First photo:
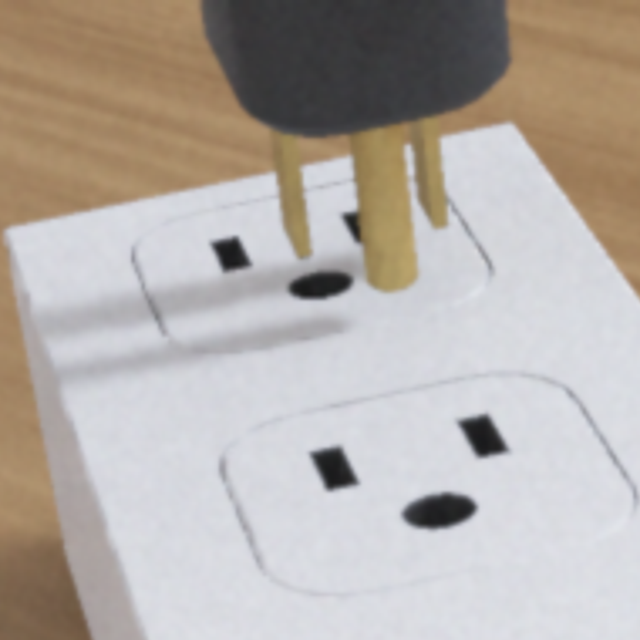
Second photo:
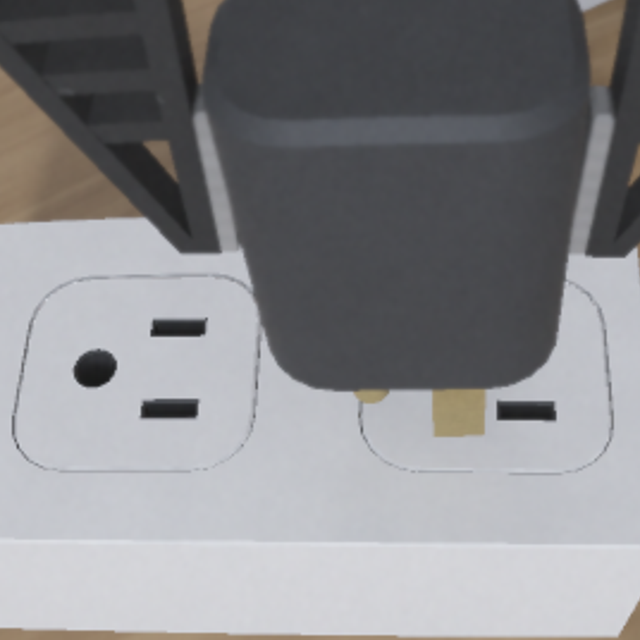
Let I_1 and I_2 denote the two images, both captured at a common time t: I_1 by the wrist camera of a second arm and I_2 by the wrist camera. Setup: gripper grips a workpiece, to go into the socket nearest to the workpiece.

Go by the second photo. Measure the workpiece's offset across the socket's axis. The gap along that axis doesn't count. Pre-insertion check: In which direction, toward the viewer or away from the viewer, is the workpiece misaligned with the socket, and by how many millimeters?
Toward the viewer, 6 mm
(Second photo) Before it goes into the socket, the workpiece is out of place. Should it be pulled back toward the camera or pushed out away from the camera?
Pushed out
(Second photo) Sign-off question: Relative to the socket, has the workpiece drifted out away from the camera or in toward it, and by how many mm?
In toward the camera, 6 mm
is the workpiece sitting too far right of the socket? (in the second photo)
no
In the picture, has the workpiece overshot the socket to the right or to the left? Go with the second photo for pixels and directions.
It has overshot to the left.
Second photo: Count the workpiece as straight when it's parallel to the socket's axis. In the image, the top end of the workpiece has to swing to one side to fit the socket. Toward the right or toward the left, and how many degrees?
Toward the right, 3°
